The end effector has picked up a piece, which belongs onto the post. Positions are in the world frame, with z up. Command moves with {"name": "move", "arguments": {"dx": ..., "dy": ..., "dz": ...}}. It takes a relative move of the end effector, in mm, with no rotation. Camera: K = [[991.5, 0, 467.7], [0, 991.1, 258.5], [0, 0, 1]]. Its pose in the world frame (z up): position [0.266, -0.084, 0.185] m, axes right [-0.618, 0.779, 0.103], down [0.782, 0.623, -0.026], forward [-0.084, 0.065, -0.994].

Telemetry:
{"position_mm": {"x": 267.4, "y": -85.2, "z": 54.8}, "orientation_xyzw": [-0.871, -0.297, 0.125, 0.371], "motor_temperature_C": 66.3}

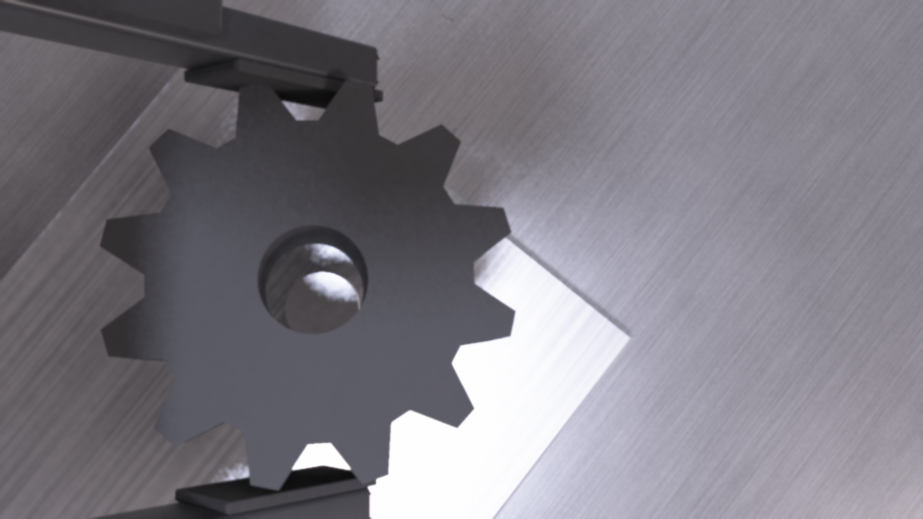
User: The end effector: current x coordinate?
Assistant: 267.4
